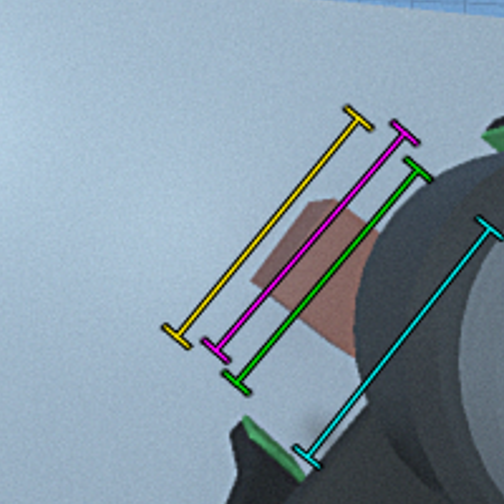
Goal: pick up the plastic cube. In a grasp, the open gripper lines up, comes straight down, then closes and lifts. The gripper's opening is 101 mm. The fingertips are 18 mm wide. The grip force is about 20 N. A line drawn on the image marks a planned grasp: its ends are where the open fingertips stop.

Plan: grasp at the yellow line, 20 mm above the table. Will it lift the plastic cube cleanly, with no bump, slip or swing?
No
